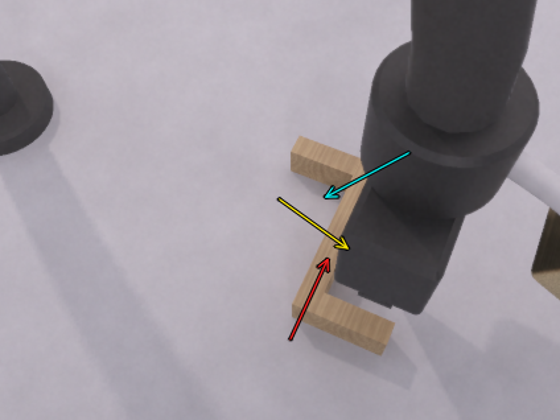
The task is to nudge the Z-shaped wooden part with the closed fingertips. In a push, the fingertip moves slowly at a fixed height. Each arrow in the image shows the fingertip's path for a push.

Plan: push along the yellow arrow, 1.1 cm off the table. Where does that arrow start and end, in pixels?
From (279, 199) to (347, 248)

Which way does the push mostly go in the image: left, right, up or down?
right

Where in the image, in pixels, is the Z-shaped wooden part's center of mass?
(337, 239)

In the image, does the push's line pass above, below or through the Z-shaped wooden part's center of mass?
Through it

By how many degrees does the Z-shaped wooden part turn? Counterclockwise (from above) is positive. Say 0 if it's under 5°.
0
